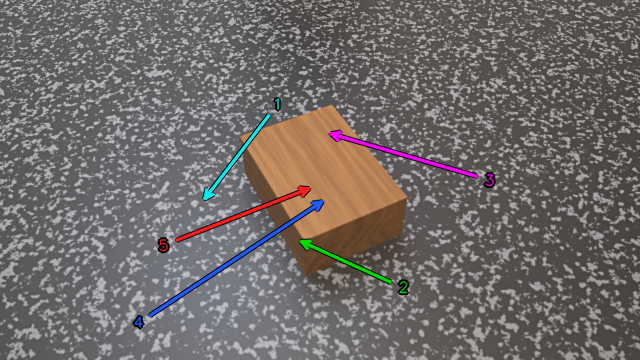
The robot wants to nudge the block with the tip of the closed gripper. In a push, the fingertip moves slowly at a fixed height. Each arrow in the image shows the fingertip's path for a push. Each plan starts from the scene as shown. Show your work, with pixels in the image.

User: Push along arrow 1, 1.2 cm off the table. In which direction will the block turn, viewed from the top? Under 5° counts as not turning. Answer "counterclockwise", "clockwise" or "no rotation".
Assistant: Center of mass: [319, 184]
Path: [268, 115] to [205, 198]
Looking along the push, its line passes 2.9 cm right of the center of mass.
Pushing on the right turns it counterclockwise.
Answer: counterclockwise

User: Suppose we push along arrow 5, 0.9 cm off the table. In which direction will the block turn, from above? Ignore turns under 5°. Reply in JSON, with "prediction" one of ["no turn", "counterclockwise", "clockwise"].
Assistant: Center of mass: [319, 184]
Path: [176, 240] to [308, 188]
The line of the push goes through the center of mass.
That leaves almost no lever to turn it.
Answer: {"prediction": "no turn"}
